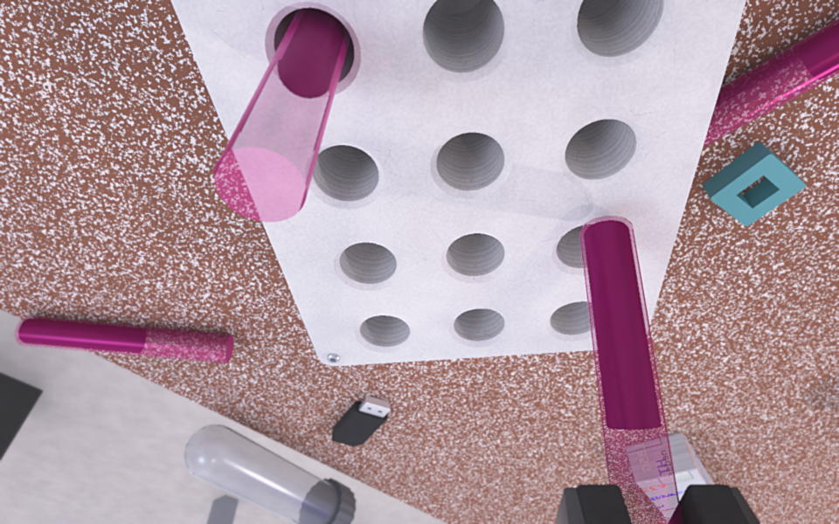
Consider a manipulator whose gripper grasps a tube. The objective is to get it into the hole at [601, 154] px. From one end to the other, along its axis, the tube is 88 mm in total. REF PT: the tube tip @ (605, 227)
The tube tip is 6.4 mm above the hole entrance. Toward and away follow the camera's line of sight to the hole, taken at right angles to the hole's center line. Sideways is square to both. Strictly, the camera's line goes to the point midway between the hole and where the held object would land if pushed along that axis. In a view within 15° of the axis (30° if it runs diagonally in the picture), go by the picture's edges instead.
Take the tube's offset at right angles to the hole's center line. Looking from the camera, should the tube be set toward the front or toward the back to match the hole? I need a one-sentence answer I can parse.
It should be set toward the front.

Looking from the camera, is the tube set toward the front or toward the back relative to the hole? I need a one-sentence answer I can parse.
It is set toward the back.

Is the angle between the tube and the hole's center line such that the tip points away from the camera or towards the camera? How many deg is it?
Towards, 18.4 degrees

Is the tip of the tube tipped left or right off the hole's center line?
Right

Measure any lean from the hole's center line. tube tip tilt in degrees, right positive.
11.7

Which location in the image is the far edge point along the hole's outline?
(612, 179)

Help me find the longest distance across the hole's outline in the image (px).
75 px

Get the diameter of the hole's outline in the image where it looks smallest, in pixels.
56 px

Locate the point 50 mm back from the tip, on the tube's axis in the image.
(634, 429)

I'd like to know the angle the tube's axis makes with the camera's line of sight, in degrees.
62.6 degrees

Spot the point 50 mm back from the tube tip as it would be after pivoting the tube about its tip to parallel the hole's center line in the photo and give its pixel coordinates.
(672, 397)
